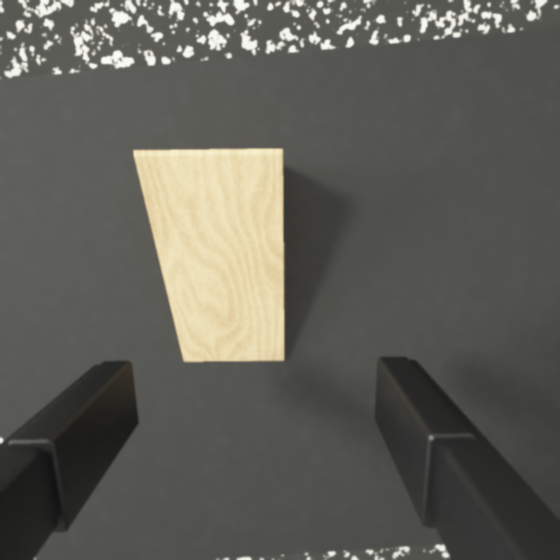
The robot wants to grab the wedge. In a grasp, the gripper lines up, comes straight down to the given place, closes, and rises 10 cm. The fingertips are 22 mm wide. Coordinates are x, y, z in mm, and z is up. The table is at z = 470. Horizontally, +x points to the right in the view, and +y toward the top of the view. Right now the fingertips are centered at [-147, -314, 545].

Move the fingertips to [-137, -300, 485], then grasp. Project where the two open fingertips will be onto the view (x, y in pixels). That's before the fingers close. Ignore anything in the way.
[202, 307] and [364, 304]

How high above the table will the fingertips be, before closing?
15 mm

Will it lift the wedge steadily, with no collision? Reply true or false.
false

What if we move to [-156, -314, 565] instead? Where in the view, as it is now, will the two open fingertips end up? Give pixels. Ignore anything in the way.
[81, 427] and [365, 423]
